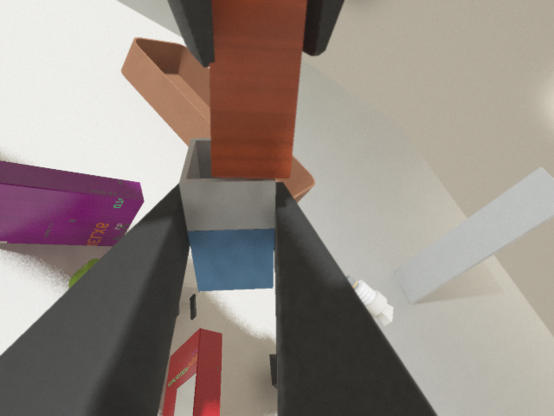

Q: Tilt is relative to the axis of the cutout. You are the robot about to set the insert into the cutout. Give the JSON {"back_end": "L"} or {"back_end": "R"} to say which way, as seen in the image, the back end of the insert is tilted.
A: {"back_end": "R"}

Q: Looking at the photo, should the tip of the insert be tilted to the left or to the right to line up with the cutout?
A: To the right.

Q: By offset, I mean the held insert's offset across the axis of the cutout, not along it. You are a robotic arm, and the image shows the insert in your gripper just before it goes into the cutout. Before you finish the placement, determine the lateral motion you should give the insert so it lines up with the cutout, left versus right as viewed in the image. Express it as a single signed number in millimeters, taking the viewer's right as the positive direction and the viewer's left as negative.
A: -5.6 mm

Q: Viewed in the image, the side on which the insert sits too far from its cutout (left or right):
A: Right

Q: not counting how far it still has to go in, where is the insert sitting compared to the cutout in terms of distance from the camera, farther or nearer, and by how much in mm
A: nearer, 8.6 mm

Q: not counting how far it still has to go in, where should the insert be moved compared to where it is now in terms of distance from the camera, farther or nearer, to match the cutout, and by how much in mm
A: farther, 8.6 mm

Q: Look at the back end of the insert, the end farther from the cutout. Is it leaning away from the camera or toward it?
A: Away

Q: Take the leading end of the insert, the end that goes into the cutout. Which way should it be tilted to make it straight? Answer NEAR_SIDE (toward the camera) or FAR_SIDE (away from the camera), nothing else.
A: FAR_SIDE

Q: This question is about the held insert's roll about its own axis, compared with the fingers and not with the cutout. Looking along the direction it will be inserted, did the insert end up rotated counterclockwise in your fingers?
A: No

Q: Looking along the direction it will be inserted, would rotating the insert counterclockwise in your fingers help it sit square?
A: Yes
